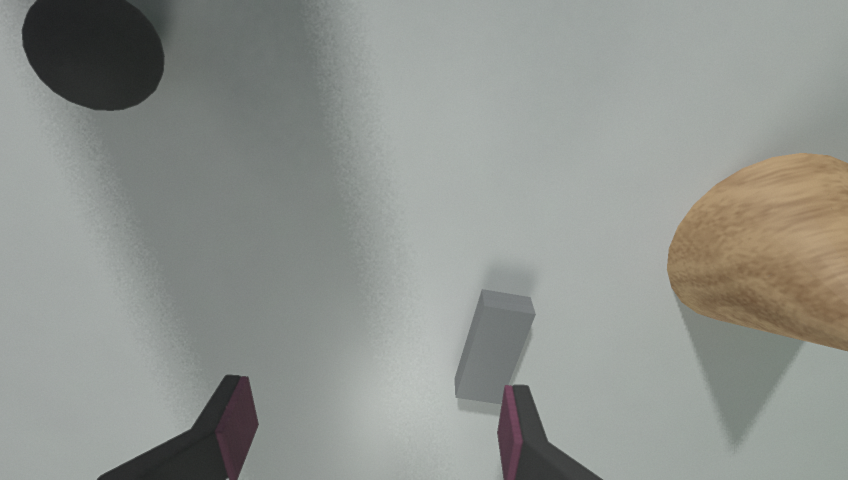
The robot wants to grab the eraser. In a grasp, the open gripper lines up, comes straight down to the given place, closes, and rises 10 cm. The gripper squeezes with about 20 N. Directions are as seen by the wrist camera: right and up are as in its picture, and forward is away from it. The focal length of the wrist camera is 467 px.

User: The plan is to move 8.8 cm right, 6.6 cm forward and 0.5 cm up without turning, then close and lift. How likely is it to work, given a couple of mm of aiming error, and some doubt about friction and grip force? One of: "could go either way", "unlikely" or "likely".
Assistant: unlikely

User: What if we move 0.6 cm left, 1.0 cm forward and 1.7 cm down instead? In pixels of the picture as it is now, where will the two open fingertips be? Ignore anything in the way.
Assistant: (246, 438) and (477, 446)

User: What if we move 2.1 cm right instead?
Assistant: (320, 400) and (566, 409)

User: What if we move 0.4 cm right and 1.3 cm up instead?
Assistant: (265, 359) and (511, 367)

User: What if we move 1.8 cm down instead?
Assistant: (254, 457) and (500, 465)

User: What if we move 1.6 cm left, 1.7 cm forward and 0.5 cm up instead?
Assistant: (226, 370) and (447, 377)

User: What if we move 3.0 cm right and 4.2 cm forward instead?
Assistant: (364, 365) and (557, 372)
